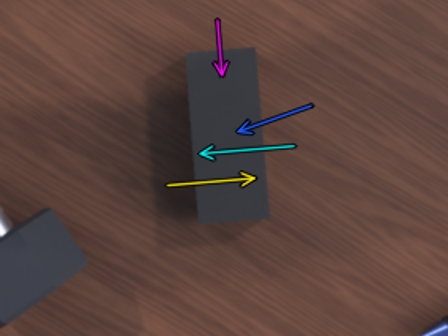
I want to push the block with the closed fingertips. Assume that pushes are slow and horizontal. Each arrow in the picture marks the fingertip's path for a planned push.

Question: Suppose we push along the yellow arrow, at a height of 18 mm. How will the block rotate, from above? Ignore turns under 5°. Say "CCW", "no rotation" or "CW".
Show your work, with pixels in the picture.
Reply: The push goes from [167, 185] to [254, 178].
In the picture, it goes mostly right.
The center of mass is at [226, 135].
The push's line passes below the center of mass.
Pushing right, below the center of mass, turns it counterclockwise.
Answer: CCW
